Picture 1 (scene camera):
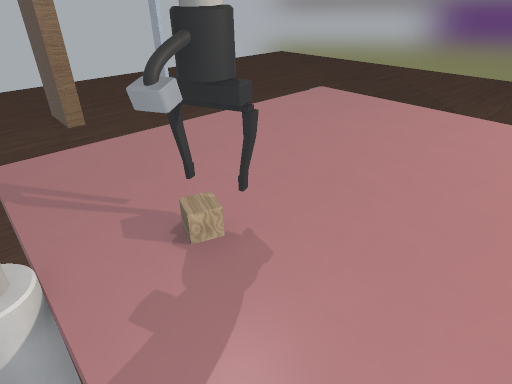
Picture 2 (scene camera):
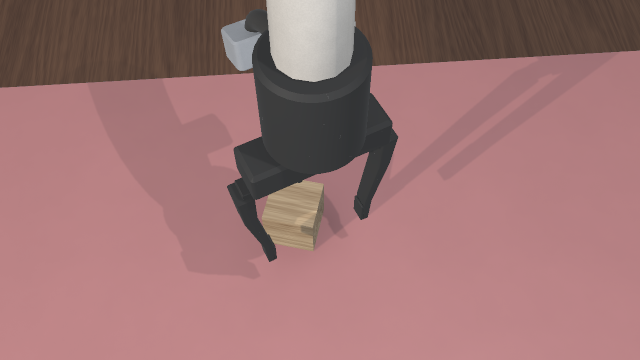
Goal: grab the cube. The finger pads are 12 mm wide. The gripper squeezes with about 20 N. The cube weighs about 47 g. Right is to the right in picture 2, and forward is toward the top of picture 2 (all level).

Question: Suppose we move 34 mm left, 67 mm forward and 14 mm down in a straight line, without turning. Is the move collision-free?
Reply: Yes.
